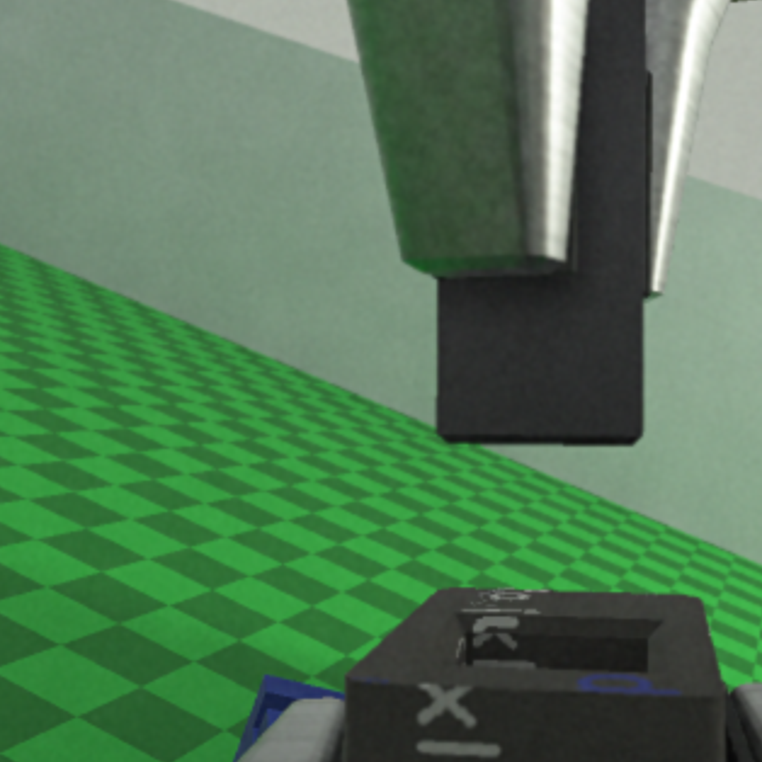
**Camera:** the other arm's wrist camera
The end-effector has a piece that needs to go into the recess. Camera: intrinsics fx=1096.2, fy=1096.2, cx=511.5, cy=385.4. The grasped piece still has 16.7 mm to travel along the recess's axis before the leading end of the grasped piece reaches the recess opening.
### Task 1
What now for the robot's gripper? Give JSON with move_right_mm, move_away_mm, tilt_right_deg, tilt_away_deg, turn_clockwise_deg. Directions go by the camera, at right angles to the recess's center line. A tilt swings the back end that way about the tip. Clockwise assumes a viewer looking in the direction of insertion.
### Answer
{"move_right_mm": 0.2, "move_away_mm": 0.1, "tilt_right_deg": 0, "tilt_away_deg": 0, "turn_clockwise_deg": 0}
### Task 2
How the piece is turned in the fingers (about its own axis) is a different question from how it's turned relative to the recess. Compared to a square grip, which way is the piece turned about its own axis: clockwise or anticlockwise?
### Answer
Anticlockwise
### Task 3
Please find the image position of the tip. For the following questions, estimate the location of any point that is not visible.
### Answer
(547, 442)
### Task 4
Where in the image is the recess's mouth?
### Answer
(548, 639)
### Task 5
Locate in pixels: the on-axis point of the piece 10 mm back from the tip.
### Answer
(548, 323)
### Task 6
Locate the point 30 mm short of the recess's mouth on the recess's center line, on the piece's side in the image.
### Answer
(551, 284)
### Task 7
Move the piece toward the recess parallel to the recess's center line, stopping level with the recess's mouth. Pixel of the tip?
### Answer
(546, 639)
